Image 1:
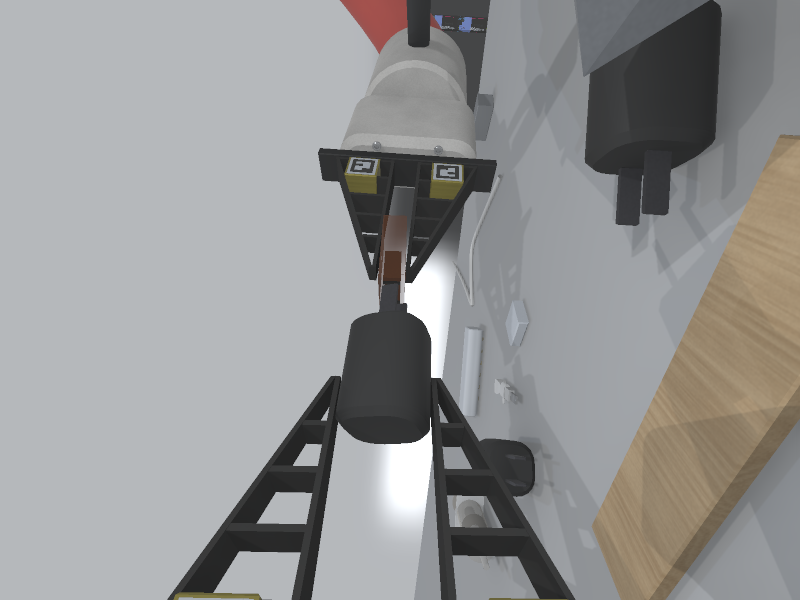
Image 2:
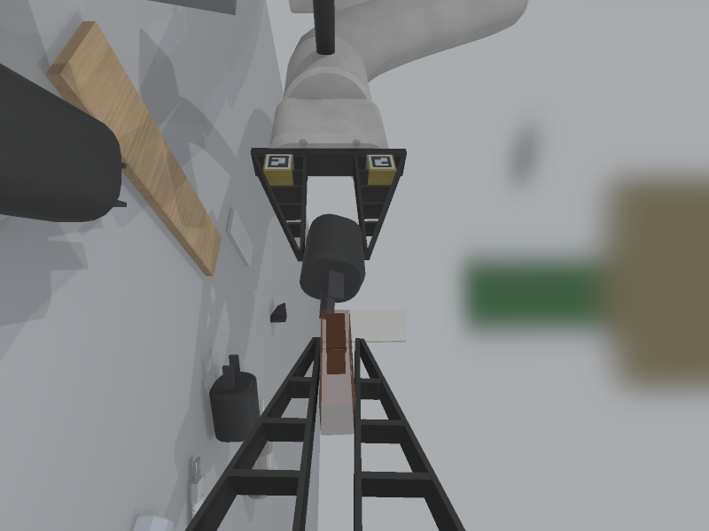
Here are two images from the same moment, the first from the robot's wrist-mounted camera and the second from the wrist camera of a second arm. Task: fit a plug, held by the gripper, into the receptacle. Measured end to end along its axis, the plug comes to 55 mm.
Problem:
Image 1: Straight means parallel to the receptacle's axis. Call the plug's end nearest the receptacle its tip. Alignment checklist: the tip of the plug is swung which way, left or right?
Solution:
right
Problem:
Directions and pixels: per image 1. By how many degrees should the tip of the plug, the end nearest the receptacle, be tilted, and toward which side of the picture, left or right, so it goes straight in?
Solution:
2° to the left
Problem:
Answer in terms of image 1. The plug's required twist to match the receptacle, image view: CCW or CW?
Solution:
CW
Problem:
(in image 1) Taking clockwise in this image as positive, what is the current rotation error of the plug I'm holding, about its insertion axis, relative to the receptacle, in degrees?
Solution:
-18°
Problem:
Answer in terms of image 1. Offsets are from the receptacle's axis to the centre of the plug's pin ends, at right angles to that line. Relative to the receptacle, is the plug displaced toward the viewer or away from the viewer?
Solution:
Toward the viewer
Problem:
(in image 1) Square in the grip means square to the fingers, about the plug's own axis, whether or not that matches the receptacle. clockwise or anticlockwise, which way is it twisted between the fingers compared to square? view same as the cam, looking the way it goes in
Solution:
anticlockwise
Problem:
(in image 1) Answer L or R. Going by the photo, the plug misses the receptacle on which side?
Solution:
R
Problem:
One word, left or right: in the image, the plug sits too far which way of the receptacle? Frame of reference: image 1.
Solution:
right
